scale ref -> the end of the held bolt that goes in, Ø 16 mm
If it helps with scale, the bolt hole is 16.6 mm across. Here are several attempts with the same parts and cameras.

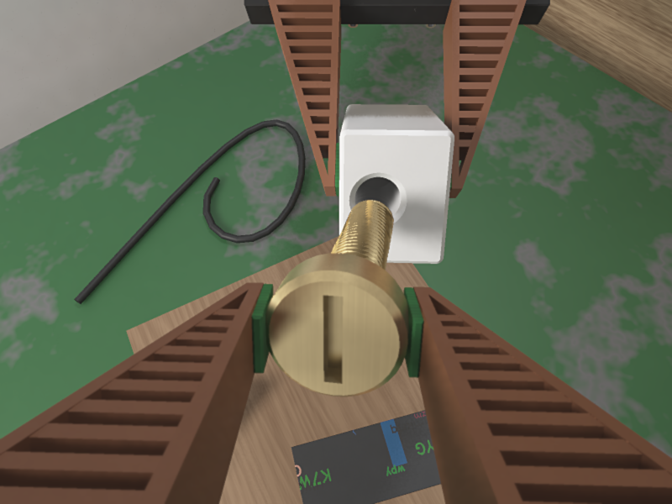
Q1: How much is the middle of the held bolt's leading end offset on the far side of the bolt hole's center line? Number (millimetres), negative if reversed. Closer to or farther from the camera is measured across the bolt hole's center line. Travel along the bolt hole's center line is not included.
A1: 3.8

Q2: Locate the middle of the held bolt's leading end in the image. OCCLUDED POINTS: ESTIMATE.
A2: [370, 221]

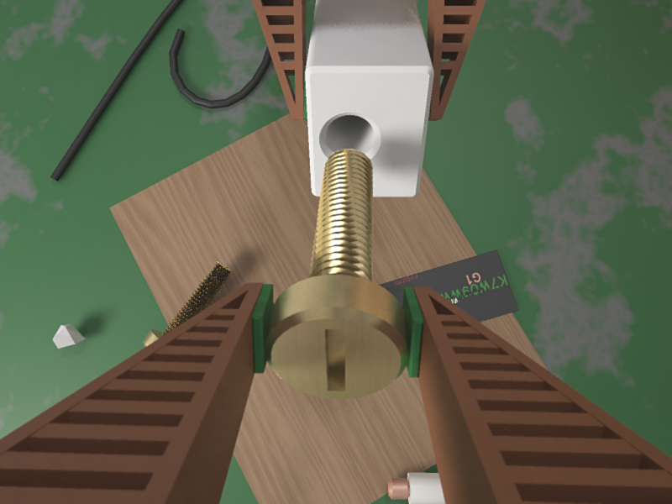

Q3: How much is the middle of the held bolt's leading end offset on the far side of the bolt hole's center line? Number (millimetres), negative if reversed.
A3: 3.8

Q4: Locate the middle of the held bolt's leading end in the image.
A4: [348, 169]
